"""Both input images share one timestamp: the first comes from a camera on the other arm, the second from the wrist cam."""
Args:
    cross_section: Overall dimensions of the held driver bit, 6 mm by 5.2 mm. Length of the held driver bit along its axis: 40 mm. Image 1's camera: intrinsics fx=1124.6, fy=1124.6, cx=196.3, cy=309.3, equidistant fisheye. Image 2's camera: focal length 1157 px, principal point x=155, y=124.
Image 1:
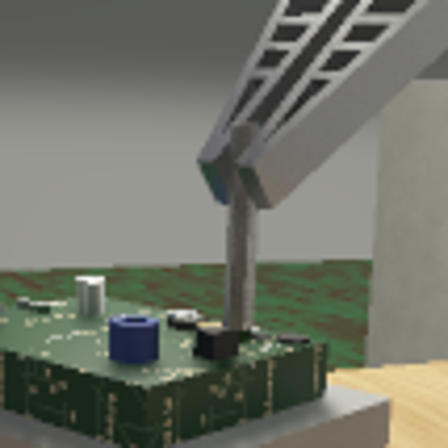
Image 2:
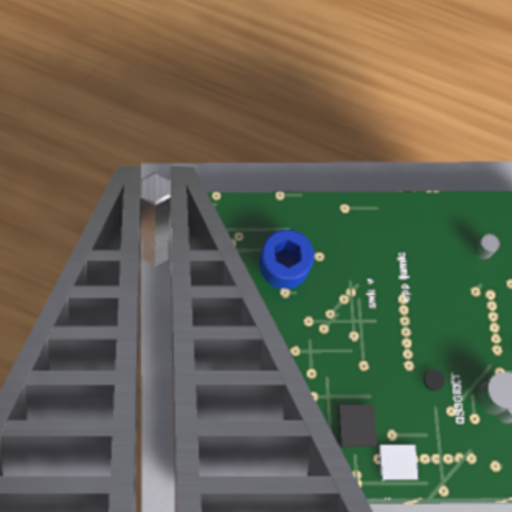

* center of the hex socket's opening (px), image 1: x=134, y=320
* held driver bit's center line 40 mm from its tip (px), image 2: x=155, y=188
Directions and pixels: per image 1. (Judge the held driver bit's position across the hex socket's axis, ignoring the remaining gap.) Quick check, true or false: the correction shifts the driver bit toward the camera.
False
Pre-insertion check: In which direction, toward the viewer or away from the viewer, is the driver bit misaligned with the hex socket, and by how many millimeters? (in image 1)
Toward the viewer, 17.5 mm
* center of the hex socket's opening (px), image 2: x=288, y=253
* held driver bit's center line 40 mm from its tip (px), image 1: x=246, y=126
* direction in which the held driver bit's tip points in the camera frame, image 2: [0.00, 0.38, 0.92]
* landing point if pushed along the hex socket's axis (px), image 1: x=237, y=341
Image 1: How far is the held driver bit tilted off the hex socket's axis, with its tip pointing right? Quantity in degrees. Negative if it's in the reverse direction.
0
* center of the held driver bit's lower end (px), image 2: x=155, y=252
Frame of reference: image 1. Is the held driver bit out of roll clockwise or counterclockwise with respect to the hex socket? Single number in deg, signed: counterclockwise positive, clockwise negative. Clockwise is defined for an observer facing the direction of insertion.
0
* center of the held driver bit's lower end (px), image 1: x=237, y=328
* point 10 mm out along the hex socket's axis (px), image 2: x=293, y=239
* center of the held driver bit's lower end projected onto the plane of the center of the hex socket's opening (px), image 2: x=155, y=256
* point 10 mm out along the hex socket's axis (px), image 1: x=135, y=273
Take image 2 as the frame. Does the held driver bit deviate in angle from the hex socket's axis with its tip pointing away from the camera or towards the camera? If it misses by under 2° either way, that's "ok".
ok
